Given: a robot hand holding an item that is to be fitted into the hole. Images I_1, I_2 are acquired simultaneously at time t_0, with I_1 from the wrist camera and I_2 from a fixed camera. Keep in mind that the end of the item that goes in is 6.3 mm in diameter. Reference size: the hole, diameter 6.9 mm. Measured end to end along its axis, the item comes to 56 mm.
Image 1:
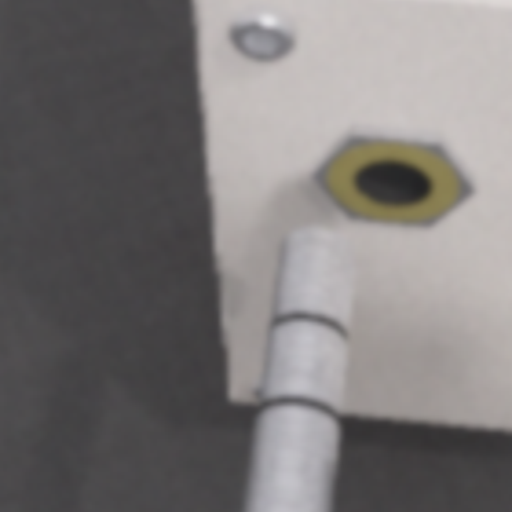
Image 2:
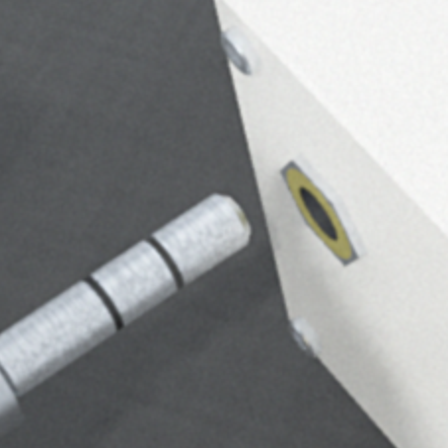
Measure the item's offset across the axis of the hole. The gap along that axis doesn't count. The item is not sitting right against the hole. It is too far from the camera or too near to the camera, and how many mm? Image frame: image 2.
Too far from the camera, by 3 mm.
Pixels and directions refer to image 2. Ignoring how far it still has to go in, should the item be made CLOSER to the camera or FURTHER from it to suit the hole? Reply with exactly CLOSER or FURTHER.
CLOSER
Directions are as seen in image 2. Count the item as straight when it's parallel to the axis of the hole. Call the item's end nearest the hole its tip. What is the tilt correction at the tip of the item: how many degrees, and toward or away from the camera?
2° toward the camera
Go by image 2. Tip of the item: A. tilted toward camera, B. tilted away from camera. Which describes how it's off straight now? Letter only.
B
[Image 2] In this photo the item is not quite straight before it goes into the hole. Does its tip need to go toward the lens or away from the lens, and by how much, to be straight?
Toward the lens, 2°
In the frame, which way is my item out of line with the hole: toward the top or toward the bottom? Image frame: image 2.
top
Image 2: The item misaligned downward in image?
No
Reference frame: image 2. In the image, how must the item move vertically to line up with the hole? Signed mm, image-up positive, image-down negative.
-5 mm
